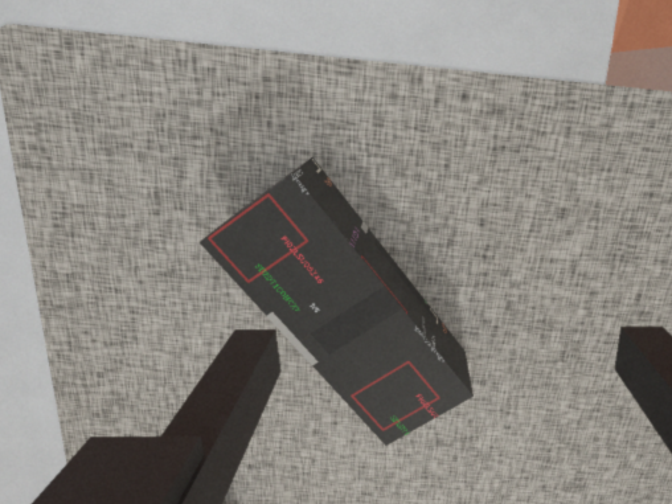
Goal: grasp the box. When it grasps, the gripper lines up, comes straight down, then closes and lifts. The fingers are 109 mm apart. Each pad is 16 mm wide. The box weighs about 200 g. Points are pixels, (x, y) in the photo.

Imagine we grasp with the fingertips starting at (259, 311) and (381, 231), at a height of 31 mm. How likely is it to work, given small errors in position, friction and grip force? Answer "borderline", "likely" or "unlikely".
likely
